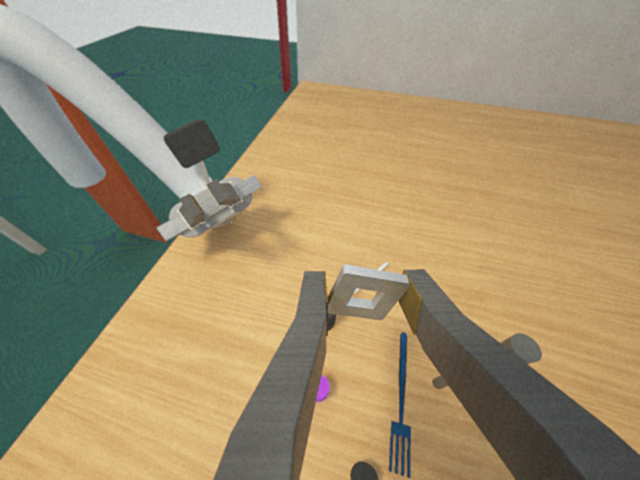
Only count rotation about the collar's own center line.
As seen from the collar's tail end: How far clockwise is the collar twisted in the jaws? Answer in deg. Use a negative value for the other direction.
15
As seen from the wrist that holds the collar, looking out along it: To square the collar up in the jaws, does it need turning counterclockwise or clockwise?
counterclockwise
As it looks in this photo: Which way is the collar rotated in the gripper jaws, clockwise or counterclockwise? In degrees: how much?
clockwise, 15°
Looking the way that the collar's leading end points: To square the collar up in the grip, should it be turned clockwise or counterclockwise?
counterclockwise
